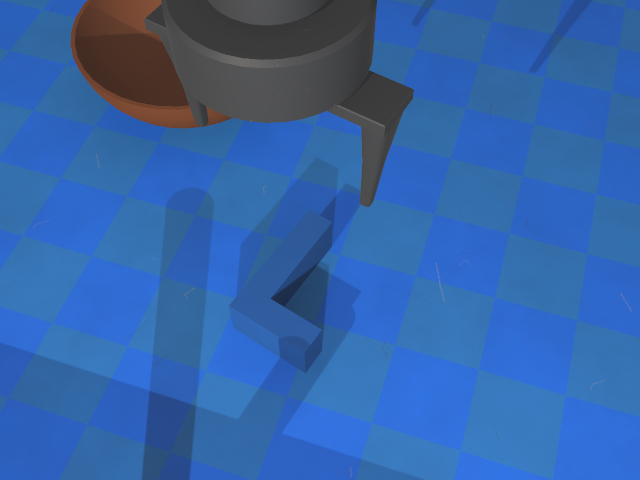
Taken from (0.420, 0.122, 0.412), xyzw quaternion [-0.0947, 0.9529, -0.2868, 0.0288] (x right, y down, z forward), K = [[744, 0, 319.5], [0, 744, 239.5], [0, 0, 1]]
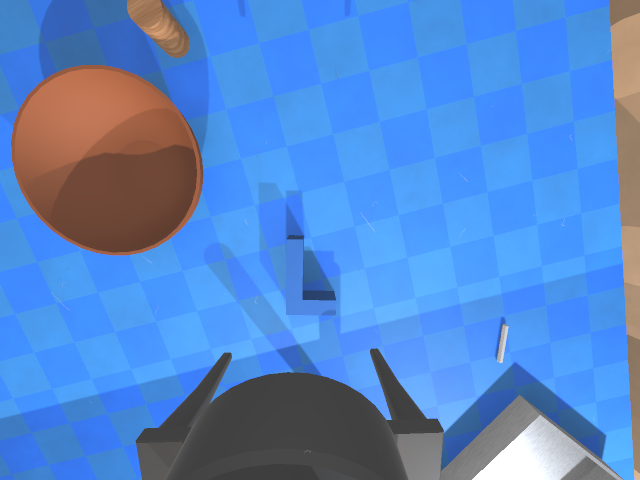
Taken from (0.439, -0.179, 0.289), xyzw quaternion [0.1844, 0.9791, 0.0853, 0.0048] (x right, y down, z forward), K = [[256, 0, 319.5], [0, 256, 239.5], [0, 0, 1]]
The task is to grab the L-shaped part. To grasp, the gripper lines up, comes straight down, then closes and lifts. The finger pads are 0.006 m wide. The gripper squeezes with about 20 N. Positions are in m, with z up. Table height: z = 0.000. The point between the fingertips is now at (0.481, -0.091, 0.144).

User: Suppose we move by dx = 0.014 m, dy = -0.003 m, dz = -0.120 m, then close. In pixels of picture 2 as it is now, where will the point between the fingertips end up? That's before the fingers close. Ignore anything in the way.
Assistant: (294, 288)

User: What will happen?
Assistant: It's held firmly, and lifts cleanly.
